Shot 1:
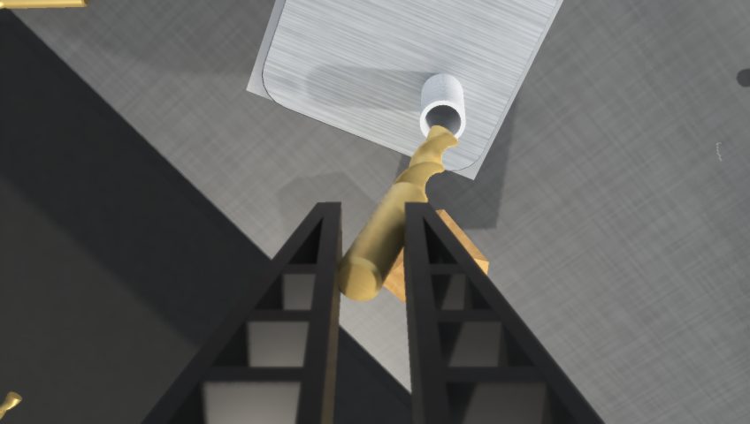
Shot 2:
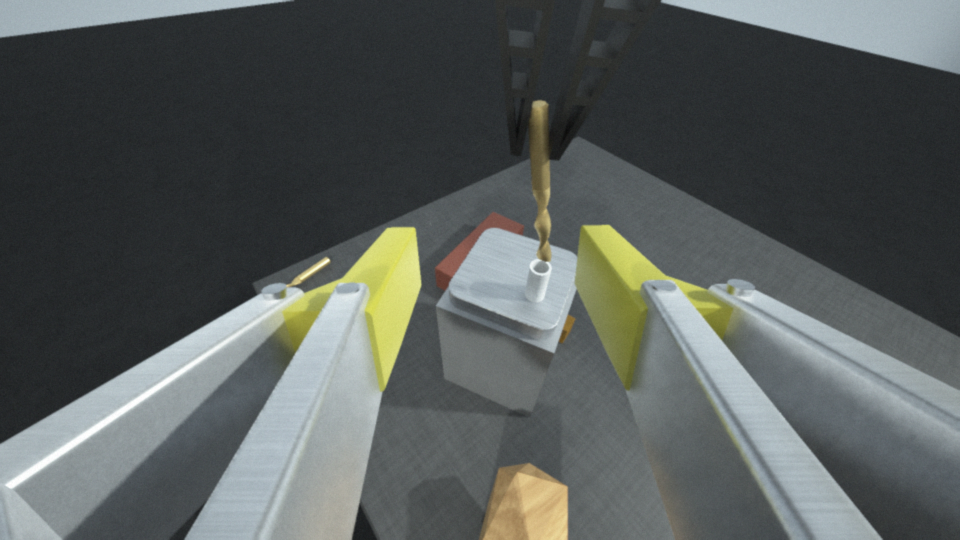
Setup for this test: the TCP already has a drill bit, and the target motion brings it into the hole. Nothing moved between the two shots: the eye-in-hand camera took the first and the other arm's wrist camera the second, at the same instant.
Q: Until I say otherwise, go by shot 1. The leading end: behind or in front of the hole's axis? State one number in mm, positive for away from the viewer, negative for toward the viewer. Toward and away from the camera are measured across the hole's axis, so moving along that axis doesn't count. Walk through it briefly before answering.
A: Shot 1: leading end at (444, 135), hole at (442, 122)
Shot 2: leading end at (543, 258), hole at (540, 267)
Let g be the gap along the axis, d the offset away from shot 1's camera, and s the offset to the right in shot 1
s ≈ 0.5 mm
In shot 1 it looks 3.6 mm out along the axis: 0.33 g + 0.94 d = 3.6
In shot 2 it looks 4.9 mm out along the axis: 0.68 g - 0.7 d + 0.21 s = 4.9
Solving: g = 8.1 mm, d = 1.0 mm
Answer: 1.0
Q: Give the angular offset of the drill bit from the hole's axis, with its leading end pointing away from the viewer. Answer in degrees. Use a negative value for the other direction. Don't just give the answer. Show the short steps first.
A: Leading end at (444, 135)
50 mm back along its center line: (403, 204)
If it were straight, that would be at (446, 218)
The difference has a component of 13.5 px toward the viewer
At about 4.3 px/mm, that's 13.5 / 4.3 = 3.1 mm
Its tail end leans asin(3.1 / 50) = 4° that way, so its leading end points away from the viewer
Answer: 4
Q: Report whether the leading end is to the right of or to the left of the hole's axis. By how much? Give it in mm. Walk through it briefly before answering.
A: Leading end at (444, 135), hole at (442, 122)
Gap along the axis ≈ 8.1 mm
Pushed straight in, it lands at (444, 125)
Its miss has a component of 1.7 px to the right
Scale that way ≈ 3.64 px/mm
Offset = 1.7 / 3.64 = 0.5 mm
Answer: 0.5 mm right
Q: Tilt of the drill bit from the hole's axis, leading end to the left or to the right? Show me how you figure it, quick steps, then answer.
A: Leading end at (444, 135)
50 mm back along its center line: (403, 204)
If it were straight, that would be at (446, 218)
The difference has a component of 43.1 px to the left
At about 4.78 px/mm, that's 43.1 / 4.78 = 9.0 mm
Its tail end leans asin(9.0 / 50) = 10° that way, so its leading end points to the right
Answer: Right
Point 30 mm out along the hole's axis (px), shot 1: (443, 163)
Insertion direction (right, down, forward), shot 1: [0.07, -0.43, 0.90]
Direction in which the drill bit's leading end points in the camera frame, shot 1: [0.26, -0.37, 0.89]
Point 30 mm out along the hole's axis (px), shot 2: (549, 228)
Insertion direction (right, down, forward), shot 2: [-0.03, 0.66, 0.75]
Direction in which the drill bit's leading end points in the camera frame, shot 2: [0.15, 0.70, 0.70]
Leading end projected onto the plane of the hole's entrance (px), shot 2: (541, 268)
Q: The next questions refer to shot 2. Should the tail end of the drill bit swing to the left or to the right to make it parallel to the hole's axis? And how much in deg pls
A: 11 degrees right
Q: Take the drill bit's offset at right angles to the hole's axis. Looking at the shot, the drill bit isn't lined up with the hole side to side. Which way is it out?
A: Right
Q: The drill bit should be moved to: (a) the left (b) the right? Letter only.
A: a
